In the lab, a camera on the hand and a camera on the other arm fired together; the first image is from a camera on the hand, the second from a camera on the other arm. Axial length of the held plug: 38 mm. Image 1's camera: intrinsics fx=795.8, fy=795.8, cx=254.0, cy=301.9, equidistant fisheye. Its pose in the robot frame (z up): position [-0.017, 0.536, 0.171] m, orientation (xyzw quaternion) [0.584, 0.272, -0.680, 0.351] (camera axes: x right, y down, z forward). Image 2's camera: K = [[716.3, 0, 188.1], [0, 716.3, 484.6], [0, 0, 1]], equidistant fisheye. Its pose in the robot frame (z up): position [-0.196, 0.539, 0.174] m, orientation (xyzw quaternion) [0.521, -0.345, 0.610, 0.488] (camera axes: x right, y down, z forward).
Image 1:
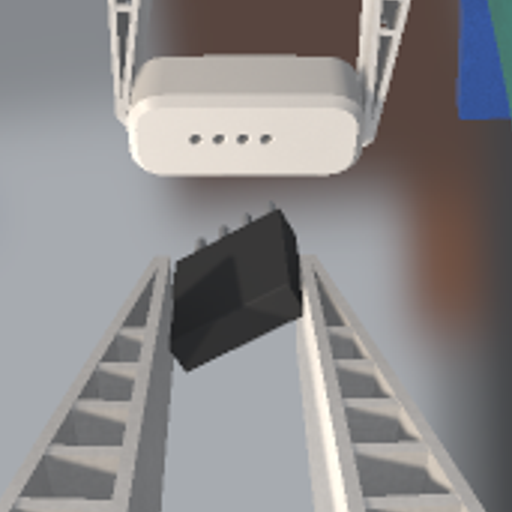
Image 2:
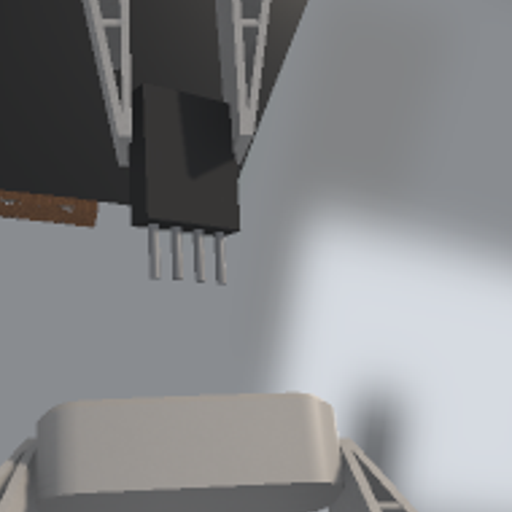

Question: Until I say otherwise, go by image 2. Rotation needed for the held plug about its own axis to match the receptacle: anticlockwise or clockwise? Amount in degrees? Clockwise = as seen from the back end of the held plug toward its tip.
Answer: Clockwise, 30°

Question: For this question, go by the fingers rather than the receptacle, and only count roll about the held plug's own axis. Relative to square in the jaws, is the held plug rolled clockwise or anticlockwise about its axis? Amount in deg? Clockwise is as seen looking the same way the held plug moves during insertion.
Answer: Anticlockwise, 30°

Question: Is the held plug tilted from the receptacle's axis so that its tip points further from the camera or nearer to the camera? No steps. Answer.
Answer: Further

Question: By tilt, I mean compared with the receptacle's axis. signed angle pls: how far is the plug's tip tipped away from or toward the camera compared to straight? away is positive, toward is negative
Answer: +22°

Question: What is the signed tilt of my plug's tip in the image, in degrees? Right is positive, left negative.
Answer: -2°

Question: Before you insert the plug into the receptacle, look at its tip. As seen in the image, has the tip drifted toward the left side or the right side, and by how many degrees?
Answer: The left side, 2 degrees
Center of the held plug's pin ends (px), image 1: [235, 223]
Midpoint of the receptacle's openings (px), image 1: [231, 139]
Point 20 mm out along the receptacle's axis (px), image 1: [231, 204]
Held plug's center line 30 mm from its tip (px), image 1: [235, 302]
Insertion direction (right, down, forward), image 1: [-0.02, -0.79, 0.62]
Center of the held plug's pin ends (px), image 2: [189, 280]
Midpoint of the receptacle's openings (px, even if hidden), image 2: [203, 415]
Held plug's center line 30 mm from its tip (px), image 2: [182, 134]
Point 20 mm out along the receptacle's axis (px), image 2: [195, 317]
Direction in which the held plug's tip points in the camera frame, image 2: [0.04, 0.99, 0.10]
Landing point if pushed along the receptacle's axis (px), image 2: [200, 411]
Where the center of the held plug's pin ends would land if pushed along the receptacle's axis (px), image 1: [235, 133]
